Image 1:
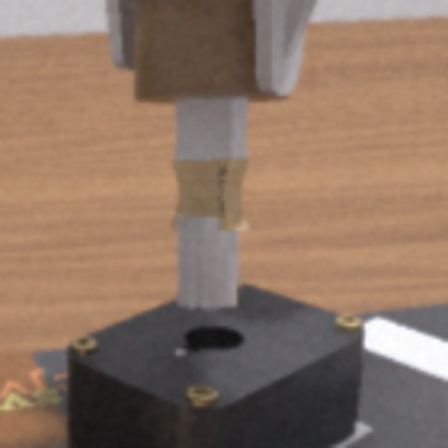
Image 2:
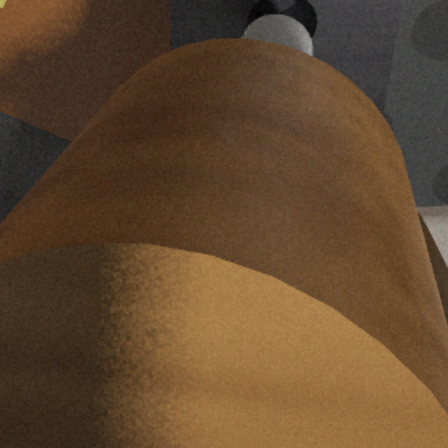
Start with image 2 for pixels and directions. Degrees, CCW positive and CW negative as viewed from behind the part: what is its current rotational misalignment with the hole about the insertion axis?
2.8°
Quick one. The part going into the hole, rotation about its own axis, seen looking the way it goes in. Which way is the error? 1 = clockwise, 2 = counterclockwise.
2
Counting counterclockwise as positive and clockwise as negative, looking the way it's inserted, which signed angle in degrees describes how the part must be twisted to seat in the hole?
-2.8°
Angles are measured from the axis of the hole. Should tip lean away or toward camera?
toward
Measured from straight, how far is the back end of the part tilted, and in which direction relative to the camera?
15.5°, toward the camera
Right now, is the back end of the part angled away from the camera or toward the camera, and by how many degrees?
Toward the camera, 15.5 degrees
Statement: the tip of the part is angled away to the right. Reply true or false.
true
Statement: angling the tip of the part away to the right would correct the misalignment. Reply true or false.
false
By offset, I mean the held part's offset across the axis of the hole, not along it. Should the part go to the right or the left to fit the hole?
It should go to the right.
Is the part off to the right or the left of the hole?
It's off to the left.
